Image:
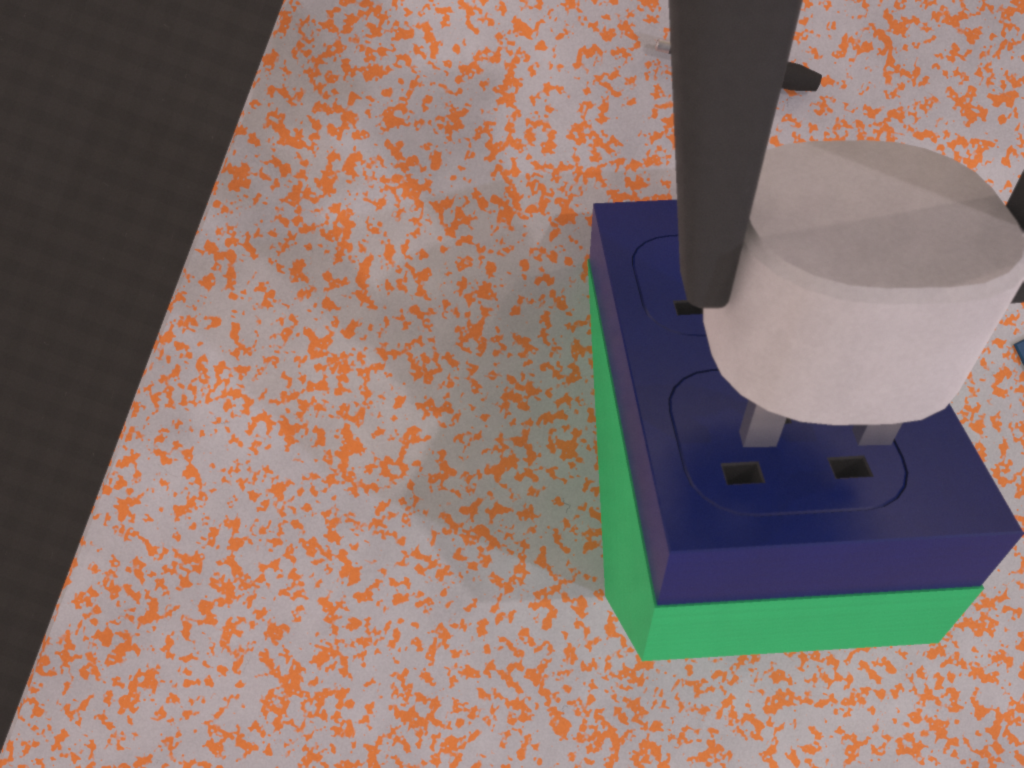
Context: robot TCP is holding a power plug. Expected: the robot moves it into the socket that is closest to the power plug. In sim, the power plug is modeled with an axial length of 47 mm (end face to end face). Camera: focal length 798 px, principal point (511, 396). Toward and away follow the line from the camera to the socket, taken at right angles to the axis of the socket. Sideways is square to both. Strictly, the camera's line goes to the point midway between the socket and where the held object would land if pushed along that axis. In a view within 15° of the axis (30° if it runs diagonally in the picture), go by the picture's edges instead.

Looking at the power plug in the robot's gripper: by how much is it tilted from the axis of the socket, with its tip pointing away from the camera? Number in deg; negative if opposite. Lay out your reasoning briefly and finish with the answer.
If it were straight, the power plug would be seen about 45° from end-on
It's seen about 45° from end-on
Its back end leans 45 - 45 = 0°
So: 0
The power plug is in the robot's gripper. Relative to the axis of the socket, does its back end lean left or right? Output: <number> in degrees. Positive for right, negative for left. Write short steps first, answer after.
Tip at (801, 403)
30 mm back along its center line: (844, 288)
If it were straight, that would be at (844, 288)
The difference has a component of 0.0 px left
At about 6.07 px/mm, that's 0.0 / 6.07 = 0.0 mm
Its back end leans asin(0.0 / 30) = 0° that way
So: 0
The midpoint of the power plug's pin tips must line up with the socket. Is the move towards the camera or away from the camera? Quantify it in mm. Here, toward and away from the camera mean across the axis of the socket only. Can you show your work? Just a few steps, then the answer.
Tip at (801, 403), socket at (783, 434)
Gap along the axis ≈ 9.2 mm
Pushed straight in, it lands at (790, 432)
Its miss has a component of 3.8 px away from the camera
Scale that way ≈ 3.48 px/mm
Offset = 3.8 / 3.48 = 1.1 mm
So: Towards, 1.1 mm
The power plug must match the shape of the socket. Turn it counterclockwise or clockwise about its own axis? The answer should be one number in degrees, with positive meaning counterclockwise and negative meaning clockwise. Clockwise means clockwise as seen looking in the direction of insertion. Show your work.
Across its tip, its midline runs from (731, 404) to (871, 402)
Matched to the socket, that would run from (732, 407) to (870, 399)
So it's rolled about 3° clockwise
So: 3
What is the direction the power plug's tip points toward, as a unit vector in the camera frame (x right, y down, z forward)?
[0.02, 0.68, 0.74]
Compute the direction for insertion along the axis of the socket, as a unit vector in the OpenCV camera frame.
[0.02, 0.68, 0.74]
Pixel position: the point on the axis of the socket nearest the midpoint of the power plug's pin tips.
(793, 404)
